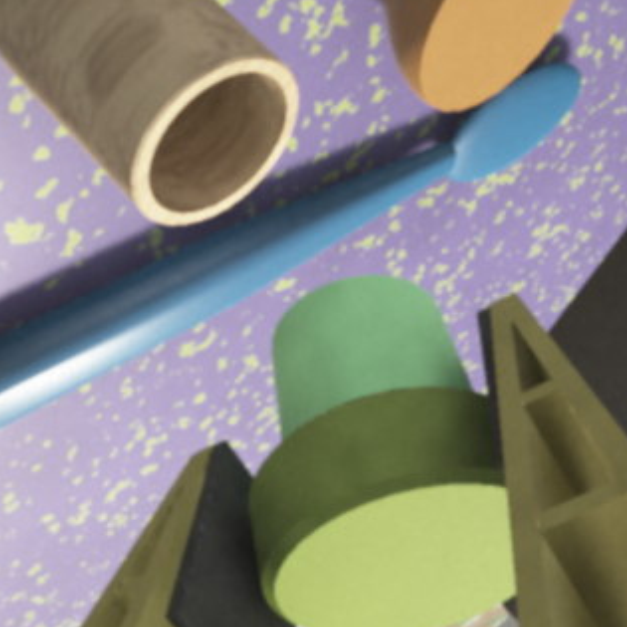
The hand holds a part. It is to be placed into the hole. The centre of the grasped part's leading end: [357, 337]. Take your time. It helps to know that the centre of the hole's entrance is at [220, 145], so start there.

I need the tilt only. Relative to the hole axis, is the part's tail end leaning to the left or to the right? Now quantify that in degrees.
left, 22°
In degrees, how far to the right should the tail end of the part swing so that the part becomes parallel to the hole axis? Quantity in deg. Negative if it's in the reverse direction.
22
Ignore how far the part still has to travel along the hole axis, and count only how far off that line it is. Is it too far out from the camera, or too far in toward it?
Too far in toward the camera, 5.9 mm.
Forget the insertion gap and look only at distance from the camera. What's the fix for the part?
Move it away from the camera.
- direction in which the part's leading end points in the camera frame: [-0.21, -0.77, 0.60]
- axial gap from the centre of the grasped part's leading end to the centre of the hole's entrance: 32.7 mm
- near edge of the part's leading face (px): [322, 285]
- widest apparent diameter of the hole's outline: 171 px
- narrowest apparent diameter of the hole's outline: 99 px
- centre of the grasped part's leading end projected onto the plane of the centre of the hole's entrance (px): [174, 149]
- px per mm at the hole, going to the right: 8.4
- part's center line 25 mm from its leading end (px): [409, 535]
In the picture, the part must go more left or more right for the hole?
More right
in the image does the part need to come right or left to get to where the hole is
right
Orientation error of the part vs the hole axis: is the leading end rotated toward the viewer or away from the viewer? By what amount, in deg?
away, 22°
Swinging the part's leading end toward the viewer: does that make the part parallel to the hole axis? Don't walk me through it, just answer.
yes
